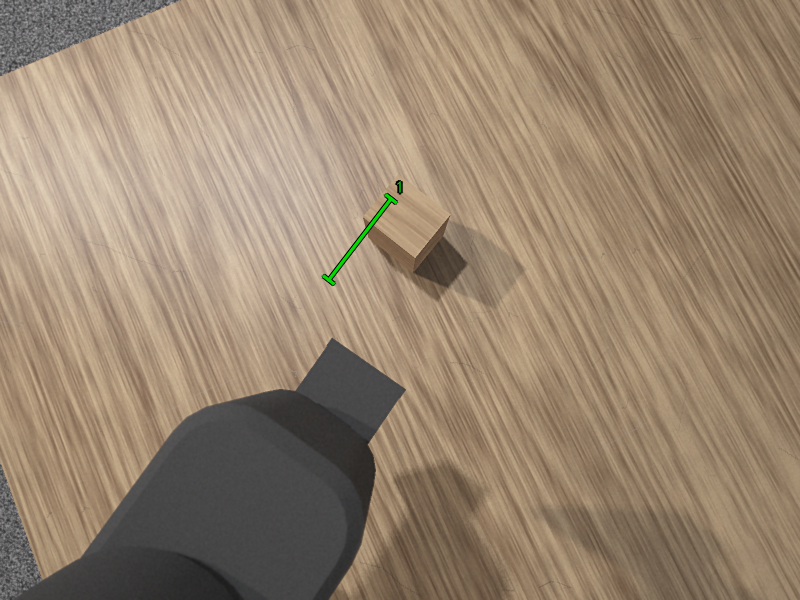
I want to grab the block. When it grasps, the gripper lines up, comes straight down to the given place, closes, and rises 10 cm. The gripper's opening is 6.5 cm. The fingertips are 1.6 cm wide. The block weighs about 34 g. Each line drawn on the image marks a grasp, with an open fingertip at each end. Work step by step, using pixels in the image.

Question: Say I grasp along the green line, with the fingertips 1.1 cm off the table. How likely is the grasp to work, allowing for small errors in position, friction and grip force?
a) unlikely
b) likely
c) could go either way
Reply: Open fingertips: [328, 279] and [391, 198]
Way in: a finger hits the block at [393, 179].
Answer: a
